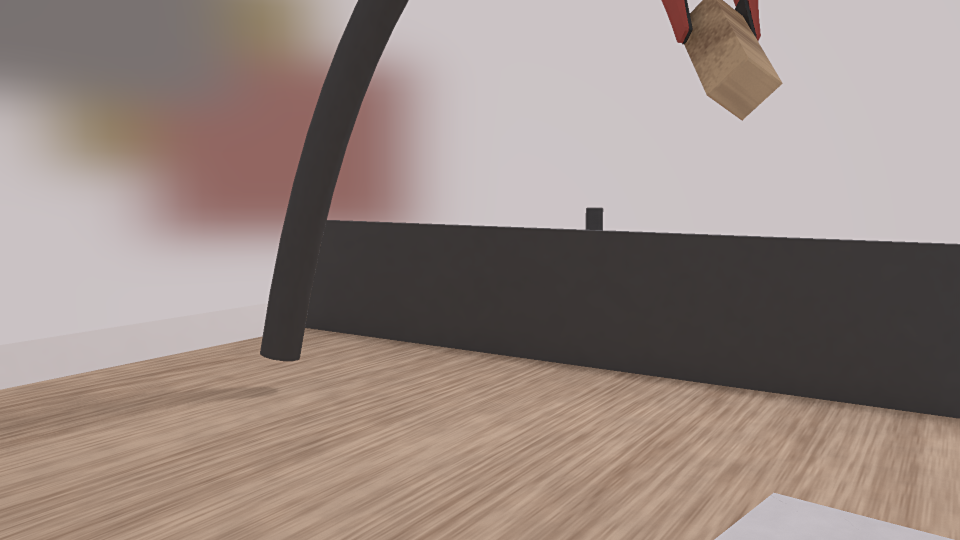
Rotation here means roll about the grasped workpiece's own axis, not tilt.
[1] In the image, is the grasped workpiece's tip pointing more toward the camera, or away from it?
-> Toward

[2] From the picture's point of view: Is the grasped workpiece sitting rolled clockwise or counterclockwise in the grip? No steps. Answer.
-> Clockwise

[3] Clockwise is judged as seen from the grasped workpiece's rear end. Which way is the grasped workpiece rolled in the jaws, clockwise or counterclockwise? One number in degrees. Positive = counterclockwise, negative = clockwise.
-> 28

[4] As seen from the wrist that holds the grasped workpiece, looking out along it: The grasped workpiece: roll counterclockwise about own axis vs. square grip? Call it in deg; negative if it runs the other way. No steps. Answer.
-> 28
